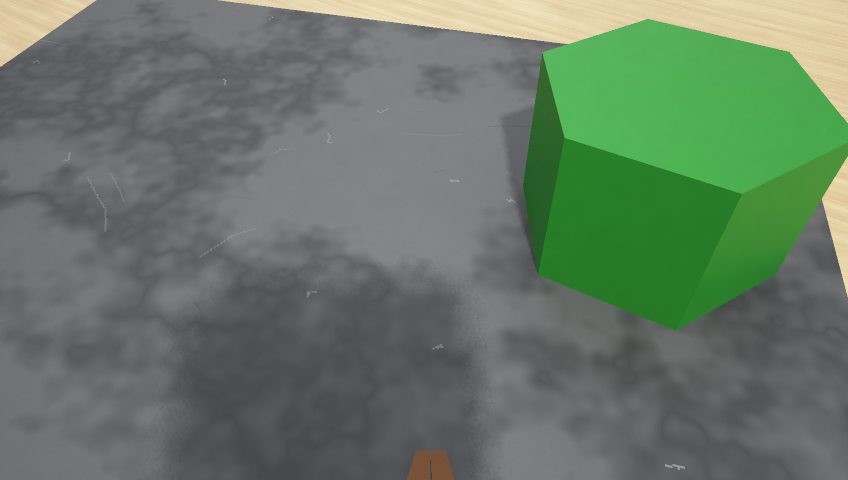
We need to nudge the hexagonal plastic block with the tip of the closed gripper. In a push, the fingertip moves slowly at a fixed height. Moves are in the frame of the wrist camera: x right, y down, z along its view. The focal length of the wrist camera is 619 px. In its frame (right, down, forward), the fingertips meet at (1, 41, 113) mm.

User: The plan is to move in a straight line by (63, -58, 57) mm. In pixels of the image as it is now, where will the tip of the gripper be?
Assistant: (659, 177)

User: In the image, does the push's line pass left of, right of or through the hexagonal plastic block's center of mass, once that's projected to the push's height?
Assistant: Through it

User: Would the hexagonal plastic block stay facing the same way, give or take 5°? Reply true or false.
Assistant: true

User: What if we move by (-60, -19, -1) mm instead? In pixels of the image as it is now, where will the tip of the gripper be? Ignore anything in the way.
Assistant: (103, 364)
